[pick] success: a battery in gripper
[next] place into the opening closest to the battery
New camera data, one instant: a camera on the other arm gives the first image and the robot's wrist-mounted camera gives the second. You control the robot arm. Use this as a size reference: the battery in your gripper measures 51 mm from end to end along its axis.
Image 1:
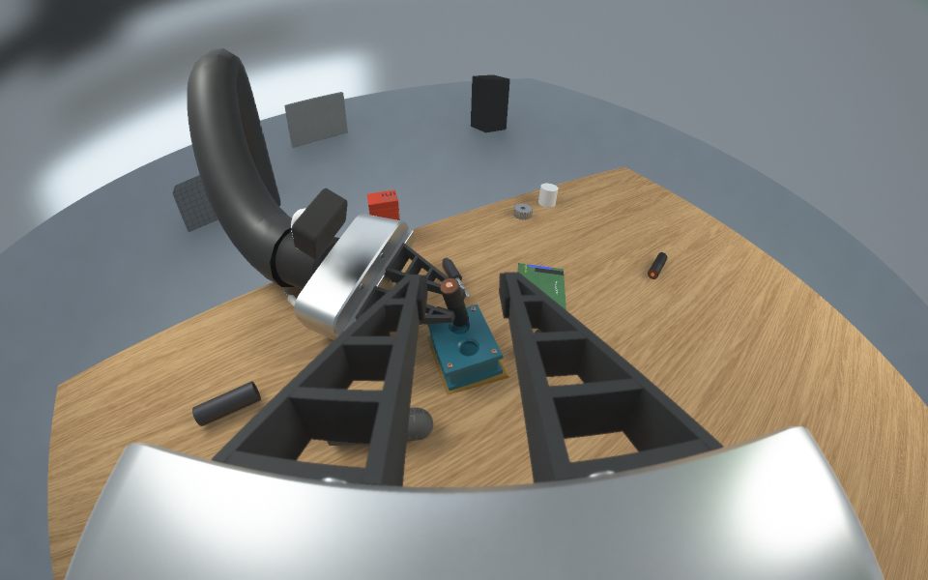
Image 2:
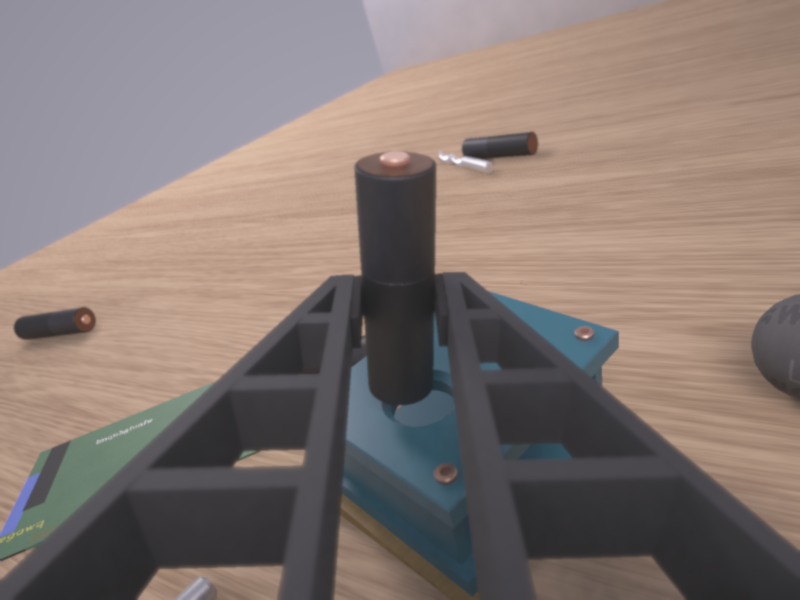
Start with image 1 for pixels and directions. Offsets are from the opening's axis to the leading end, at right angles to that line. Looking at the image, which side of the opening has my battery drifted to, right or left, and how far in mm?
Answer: Right, 1.9 mm

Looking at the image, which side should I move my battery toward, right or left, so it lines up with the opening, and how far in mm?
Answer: Left, 1.9 mm
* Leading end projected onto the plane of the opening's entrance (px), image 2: [405, 399]
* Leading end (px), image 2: [400, 384]

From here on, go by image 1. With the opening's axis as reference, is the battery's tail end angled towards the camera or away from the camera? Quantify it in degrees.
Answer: Towards, 10 deg

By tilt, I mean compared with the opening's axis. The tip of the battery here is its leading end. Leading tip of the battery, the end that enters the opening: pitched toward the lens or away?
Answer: Away
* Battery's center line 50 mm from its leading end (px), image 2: [395, 162]
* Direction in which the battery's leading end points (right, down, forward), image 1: [0.16, 0.56, 0.81]
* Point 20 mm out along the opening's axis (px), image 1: [457, 310]
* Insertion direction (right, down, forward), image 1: [0.08, 0.71, 0.70]
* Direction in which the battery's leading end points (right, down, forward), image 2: [0.02, 0.85, 0.53]

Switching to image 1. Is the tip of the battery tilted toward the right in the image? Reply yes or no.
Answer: yes

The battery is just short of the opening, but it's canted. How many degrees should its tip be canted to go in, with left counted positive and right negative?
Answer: +6°

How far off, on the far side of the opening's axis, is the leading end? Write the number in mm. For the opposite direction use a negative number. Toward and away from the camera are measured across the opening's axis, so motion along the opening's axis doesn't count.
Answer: 3.2

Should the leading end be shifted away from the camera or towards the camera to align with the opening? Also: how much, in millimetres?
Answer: Towards, 3.2 mm
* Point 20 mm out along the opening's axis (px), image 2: [401, 324]
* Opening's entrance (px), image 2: [421, 396]
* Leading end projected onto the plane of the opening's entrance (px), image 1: [461, 322]
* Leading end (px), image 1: [460, 319]
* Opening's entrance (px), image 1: [459, 326]

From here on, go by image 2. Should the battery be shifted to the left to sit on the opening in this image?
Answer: No
